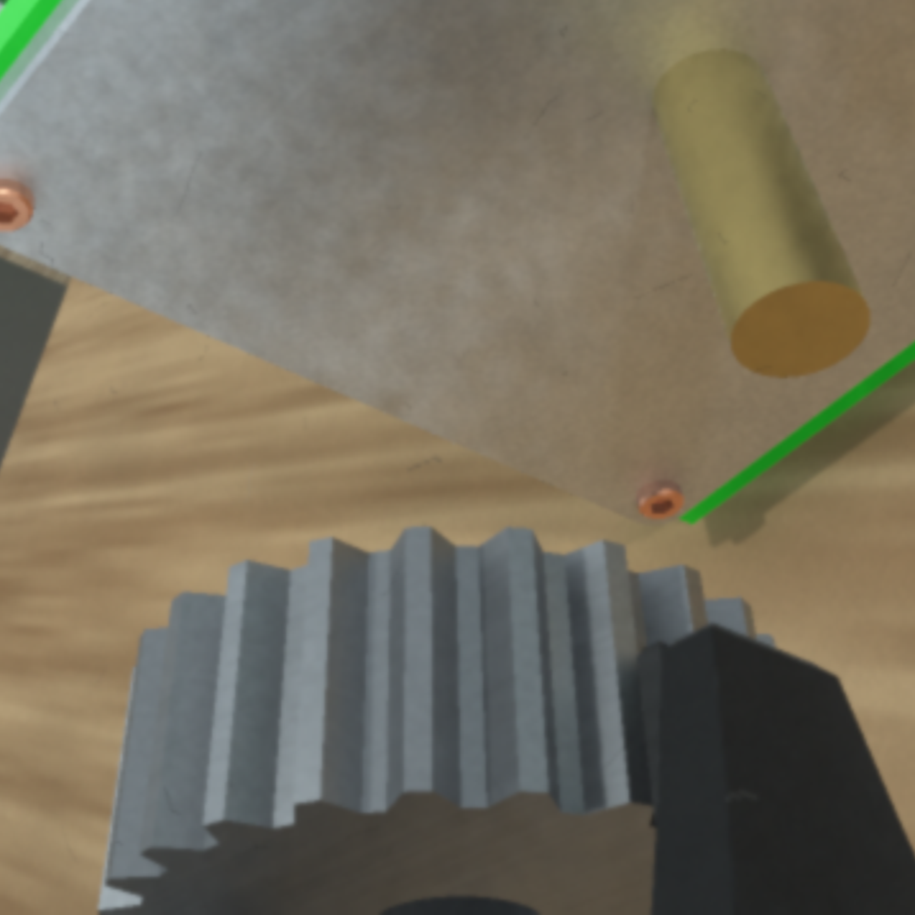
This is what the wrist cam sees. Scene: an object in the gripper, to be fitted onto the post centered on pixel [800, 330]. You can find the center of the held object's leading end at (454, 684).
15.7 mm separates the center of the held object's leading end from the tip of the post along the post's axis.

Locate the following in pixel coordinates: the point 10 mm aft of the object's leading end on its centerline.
(457, 848)
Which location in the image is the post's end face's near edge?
(795, 283)
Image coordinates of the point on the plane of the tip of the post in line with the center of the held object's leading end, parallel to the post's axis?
(433, 485)
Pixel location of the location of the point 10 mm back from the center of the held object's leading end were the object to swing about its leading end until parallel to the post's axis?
(471, 840)
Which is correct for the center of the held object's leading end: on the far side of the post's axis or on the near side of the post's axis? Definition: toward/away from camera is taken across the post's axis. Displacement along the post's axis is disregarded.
far side
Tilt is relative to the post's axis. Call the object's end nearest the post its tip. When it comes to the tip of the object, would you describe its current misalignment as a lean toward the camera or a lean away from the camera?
Toward
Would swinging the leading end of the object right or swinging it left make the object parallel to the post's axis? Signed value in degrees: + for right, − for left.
-6.0
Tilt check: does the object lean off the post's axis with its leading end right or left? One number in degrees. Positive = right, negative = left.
6.0
